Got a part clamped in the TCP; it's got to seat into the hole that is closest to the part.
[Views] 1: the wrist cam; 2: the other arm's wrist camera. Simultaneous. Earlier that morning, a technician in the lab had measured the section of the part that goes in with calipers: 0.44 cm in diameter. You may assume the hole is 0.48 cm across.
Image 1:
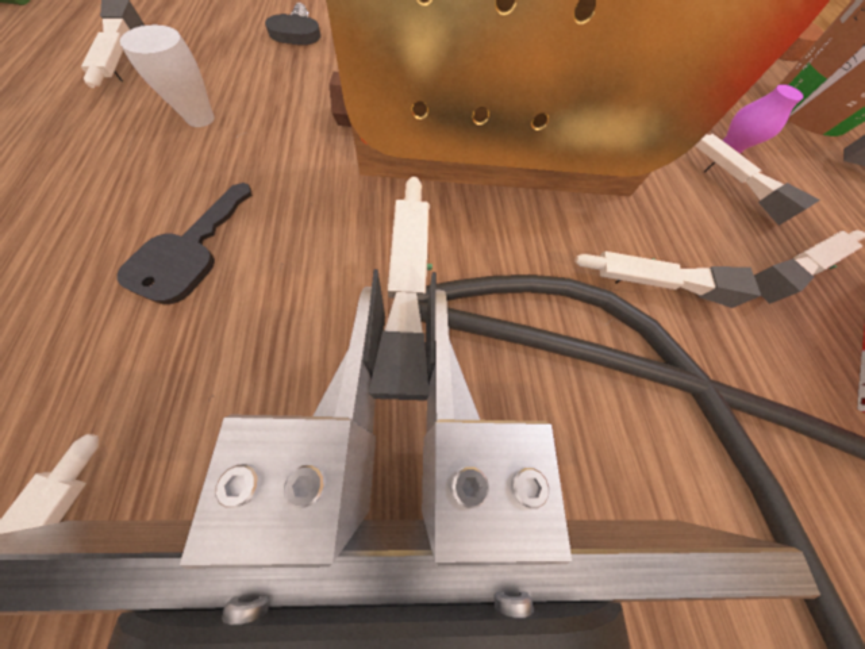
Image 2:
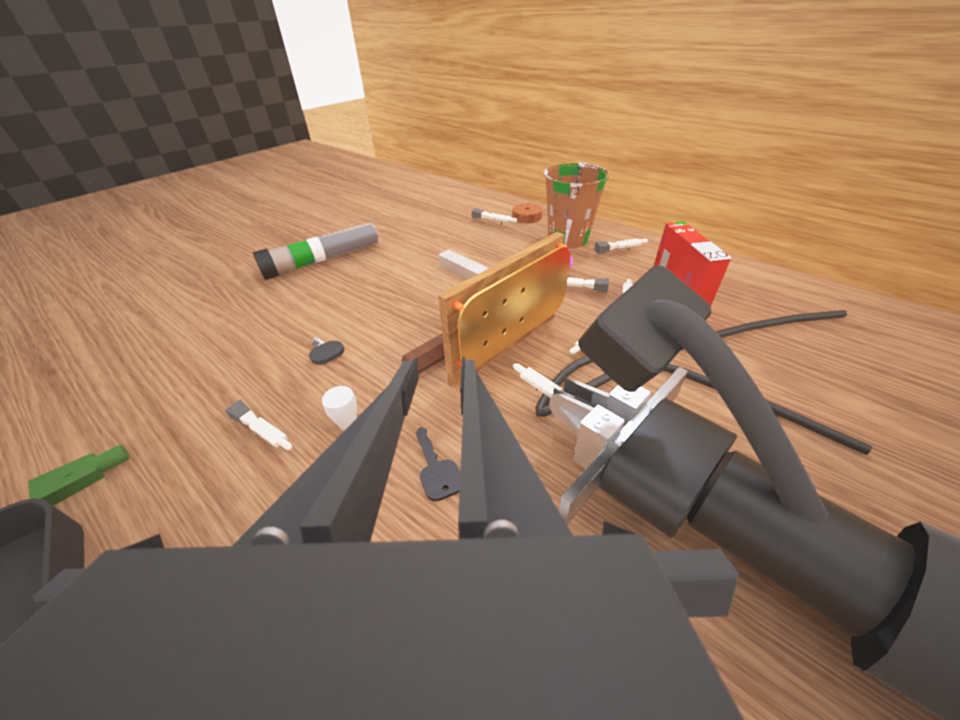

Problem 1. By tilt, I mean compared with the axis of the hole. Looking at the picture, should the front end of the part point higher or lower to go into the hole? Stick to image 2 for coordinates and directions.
lower

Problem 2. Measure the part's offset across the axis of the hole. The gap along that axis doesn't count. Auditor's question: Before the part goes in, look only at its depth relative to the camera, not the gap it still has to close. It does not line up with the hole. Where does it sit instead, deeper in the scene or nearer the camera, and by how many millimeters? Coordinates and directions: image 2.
Deeper in the scene, 1.9 mm

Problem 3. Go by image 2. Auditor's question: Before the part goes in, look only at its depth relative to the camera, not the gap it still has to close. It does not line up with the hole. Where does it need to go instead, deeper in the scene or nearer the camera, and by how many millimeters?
Nearer the camera, 1.9 mm

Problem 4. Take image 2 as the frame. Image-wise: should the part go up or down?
Up
